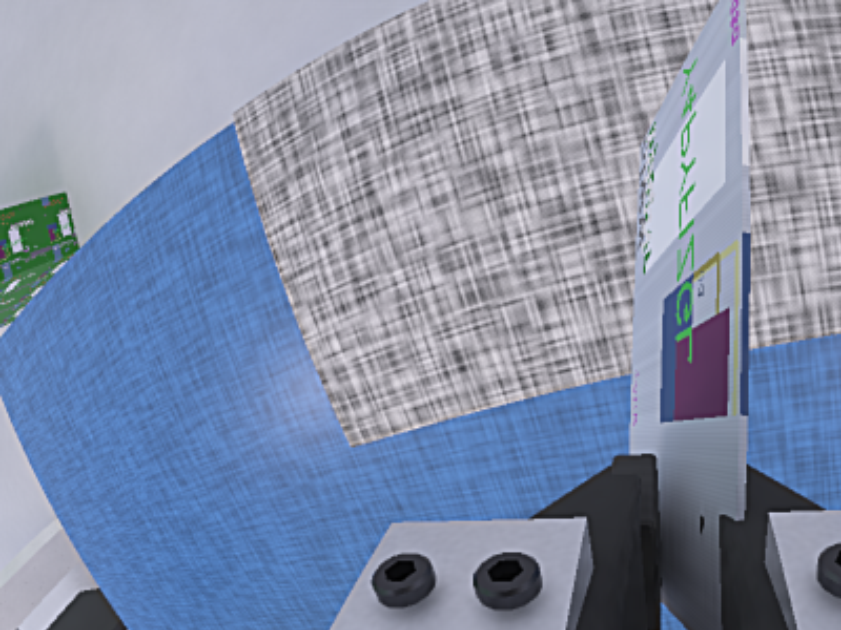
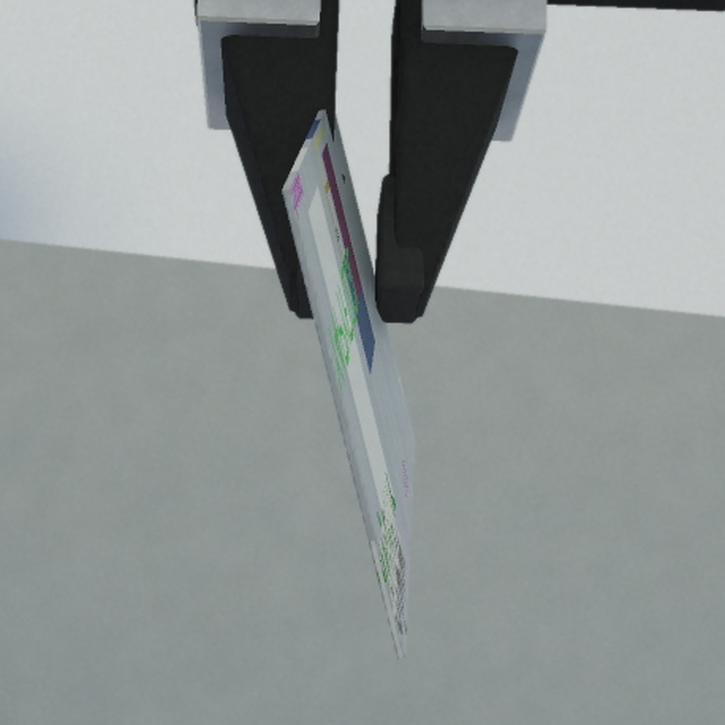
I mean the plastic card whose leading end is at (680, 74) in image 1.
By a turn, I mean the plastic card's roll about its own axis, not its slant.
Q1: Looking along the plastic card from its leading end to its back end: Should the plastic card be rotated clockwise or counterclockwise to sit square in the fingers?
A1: Clockwise

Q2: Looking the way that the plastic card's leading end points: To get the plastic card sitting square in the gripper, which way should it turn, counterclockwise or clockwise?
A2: Counterclockwise

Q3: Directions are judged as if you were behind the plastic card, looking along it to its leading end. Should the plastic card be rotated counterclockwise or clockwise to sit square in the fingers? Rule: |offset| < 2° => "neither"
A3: Counterclockwise
